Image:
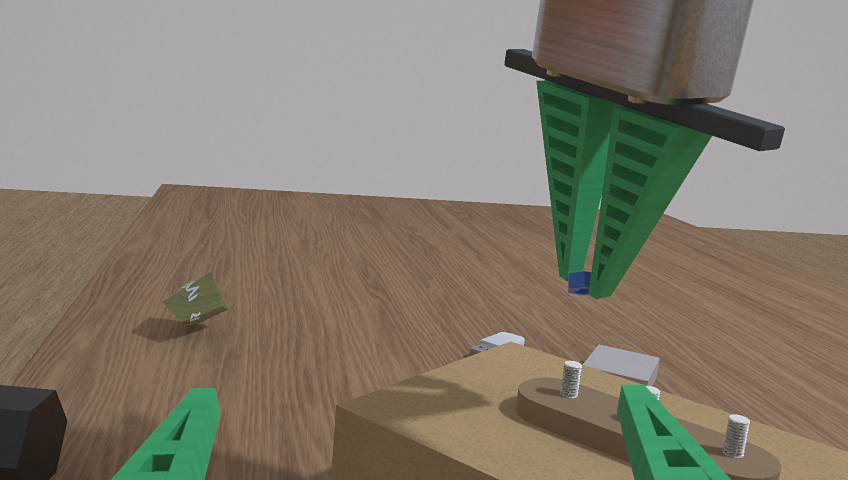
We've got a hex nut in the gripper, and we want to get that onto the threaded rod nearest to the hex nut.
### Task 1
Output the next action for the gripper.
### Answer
Tilt the hex nut's upper end 8 degrees to the right and 30 degrees toward the viewer, pivoting on its lower end. Shift the hex nut 1.6 mm toward the viewer. Then slide it straight on.
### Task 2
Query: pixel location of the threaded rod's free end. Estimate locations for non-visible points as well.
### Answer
(573, 363)
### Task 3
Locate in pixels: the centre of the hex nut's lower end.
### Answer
(583, 291)
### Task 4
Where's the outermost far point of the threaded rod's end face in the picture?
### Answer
(573, 360)
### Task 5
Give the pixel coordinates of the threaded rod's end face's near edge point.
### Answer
(572, 366)
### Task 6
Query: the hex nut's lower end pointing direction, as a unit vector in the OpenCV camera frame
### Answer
[-0.05, 0.94, -0.33]
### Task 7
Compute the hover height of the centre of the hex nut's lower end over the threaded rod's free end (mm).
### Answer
24.4 mm
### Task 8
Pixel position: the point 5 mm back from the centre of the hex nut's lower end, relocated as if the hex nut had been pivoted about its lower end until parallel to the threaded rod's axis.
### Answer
(585, 276)
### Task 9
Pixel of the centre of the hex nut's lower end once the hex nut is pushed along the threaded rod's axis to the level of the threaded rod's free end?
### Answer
(573, 362)
